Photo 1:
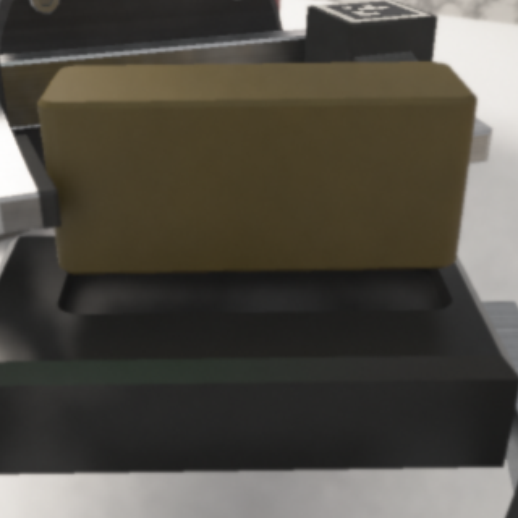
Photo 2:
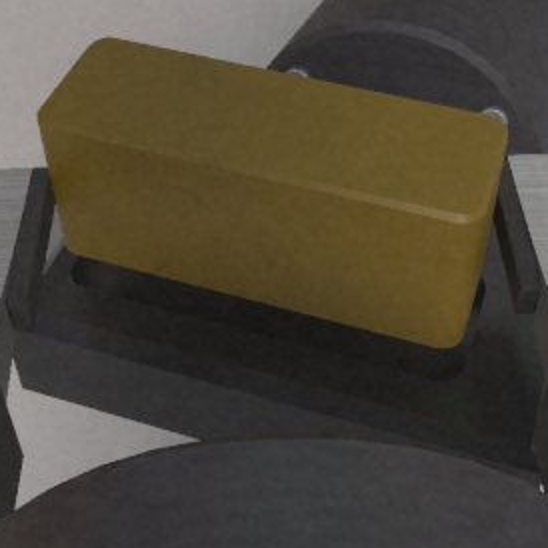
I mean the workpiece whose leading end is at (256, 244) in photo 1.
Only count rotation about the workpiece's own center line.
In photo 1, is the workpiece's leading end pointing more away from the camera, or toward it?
away
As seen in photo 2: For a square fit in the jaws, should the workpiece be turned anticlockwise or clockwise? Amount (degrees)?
20.4° anticlockwise
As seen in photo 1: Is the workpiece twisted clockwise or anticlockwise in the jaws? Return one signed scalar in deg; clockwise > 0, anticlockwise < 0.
20.4
